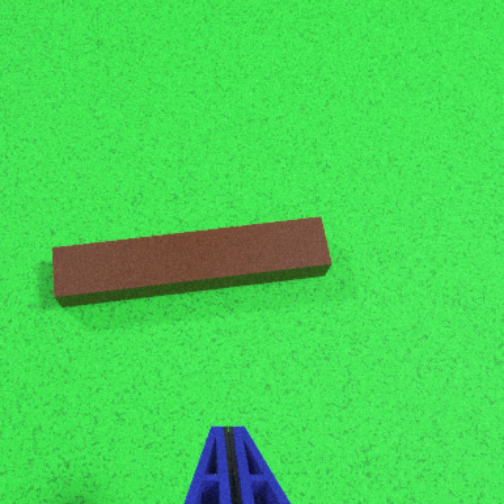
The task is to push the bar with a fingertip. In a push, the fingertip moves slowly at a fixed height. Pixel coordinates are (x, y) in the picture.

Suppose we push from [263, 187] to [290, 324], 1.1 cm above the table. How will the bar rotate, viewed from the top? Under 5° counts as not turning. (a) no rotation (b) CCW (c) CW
c
